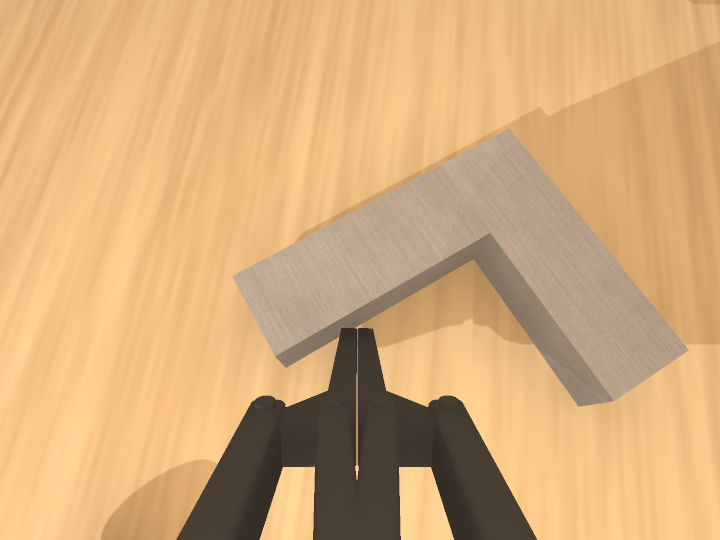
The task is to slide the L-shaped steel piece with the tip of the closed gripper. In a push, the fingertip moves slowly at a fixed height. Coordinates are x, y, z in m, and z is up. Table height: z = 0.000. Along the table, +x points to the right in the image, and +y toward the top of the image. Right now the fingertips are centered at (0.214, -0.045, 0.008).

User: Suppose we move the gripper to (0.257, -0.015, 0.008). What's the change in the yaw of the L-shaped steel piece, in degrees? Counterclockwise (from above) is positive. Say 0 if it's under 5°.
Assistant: 0
